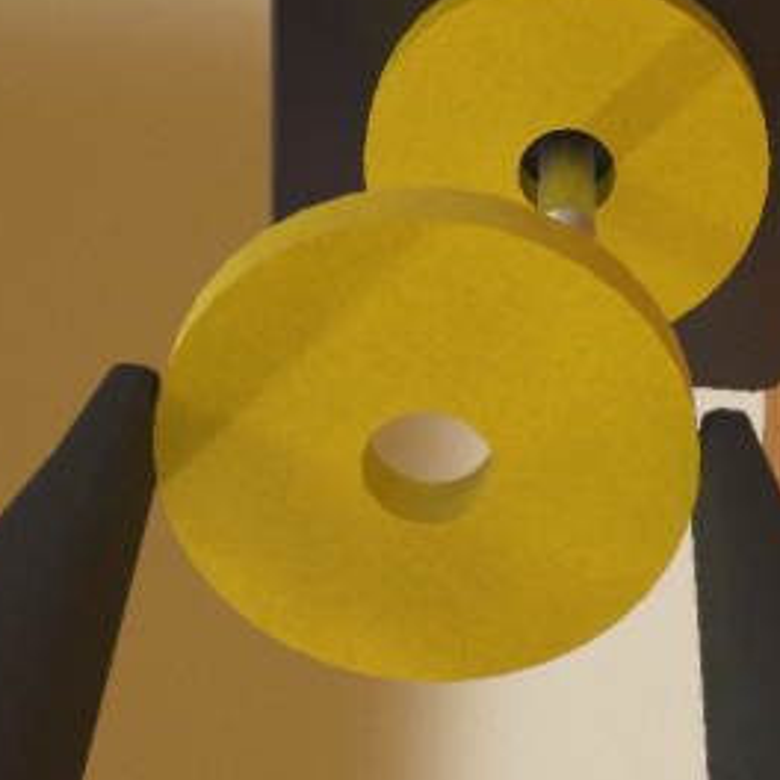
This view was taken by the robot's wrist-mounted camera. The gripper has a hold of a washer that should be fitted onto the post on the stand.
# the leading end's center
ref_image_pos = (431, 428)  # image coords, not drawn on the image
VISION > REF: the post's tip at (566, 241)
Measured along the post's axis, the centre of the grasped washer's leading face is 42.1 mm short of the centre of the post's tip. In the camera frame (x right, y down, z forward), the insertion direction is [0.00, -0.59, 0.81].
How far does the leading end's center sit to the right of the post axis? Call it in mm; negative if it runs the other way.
-11.3

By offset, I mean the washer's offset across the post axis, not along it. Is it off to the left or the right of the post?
left

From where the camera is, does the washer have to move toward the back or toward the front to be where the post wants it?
back
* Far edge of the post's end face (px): (565, 255)
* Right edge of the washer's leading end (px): (694, 442)
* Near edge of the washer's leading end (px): (438, 185)
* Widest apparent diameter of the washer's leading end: 529 px
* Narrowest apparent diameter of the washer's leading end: 449 px
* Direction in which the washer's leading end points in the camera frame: [0.00, -0.56, 0.83]
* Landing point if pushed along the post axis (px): (455, 195)
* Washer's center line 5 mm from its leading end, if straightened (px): (428, 463)
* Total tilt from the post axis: 2°
